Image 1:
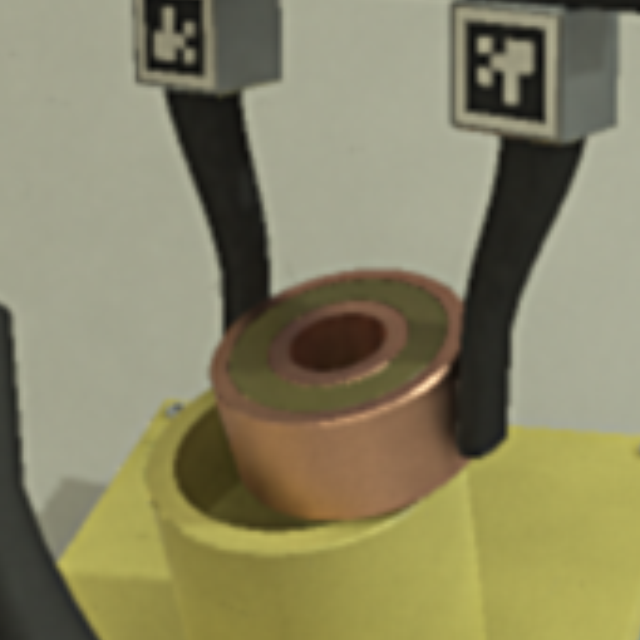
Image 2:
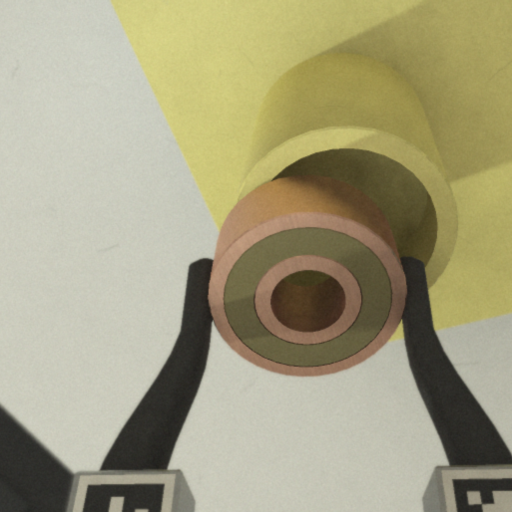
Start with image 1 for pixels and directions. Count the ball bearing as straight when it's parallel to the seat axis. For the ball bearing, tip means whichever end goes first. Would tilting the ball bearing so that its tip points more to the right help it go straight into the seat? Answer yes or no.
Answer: no
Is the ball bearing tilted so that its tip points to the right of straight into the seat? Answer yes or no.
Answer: yes
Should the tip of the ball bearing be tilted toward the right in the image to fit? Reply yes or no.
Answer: no
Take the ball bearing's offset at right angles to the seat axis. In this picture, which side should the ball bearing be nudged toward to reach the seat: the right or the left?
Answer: It should be nudged toward the left.
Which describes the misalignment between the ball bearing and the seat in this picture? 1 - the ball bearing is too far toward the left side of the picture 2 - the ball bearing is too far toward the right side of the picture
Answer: 2
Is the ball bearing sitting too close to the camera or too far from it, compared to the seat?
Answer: Too close
